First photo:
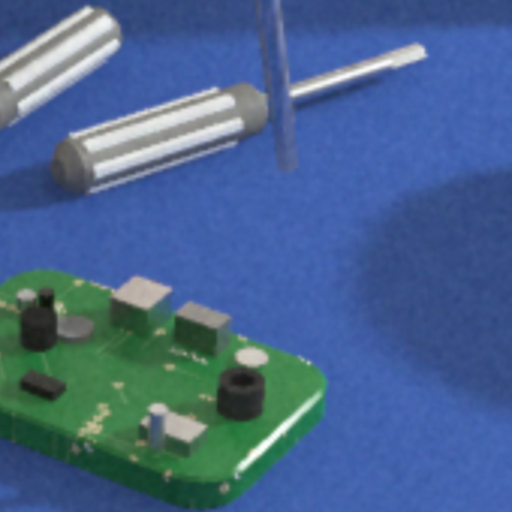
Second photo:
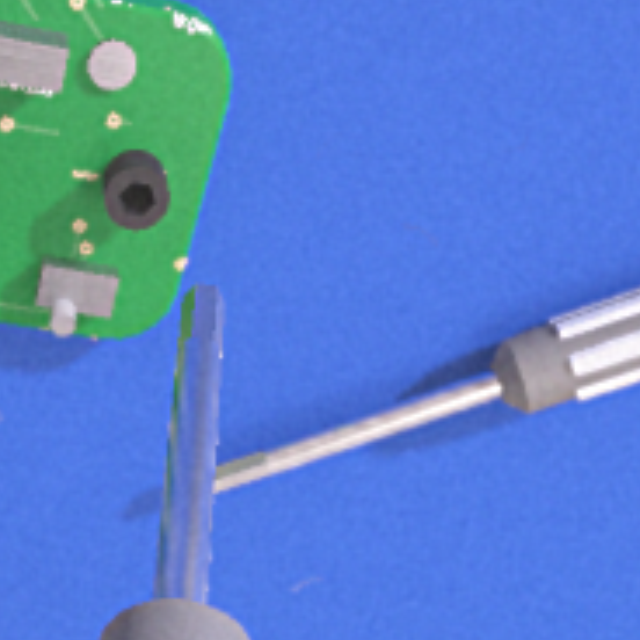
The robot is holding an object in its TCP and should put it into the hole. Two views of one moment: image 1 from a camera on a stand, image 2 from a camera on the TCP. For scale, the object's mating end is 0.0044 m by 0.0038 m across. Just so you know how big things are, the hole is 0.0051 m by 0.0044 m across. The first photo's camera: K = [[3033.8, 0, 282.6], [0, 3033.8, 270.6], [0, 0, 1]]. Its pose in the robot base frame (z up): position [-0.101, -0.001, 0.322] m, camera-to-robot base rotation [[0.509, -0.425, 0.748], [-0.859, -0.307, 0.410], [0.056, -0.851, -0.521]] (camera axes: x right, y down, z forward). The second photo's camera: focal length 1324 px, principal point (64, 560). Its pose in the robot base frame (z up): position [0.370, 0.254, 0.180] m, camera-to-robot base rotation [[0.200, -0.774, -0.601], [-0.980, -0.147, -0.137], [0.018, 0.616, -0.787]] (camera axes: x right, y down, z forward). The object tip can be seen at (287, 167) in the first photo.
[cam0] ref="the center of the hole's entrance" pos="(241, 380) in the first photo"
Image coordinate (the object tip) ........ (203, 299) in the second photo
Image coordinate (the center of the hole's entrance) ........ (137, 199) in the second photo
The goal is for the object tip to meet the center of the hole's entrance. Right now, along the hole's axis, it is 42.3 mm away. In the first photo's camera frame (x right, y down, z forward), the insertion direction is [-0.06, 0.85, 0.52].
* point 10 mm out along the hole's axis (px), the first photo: (244, 334)
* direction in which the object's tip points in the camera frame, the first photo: [0.11, 0.82, 0.56]
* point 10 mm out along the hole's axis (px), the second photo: (142, 231)
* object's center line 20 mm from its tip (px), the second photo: (194, 418)
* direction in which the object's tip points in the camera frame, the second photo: [0.12, -0.69, 0.71]
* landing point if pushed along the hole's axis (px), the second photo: (170, 147)
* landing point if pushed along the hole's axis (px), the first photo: (275, 365)
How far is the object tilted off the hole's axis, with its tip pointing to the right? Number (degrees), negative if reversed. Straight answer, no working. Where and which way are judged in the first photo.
+9
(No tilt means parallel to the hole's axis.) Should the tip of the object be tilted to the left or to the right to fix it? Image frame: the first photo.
The tip should be tilted to the left.
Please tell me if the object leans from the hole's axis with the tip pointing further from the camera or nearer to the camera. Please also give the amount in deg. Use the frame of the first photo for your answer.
3 degrees further
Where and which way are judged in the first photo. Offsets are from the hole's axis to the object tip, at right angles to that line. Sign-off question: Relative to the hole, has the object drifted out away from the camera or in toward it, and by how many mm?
Out away from the camera, 5.4 mm
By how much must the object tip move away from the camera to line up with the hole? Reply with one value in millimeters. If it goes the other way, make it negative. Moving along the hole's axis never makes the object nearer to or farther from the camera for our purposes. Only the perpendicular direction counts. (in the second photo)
+6.0
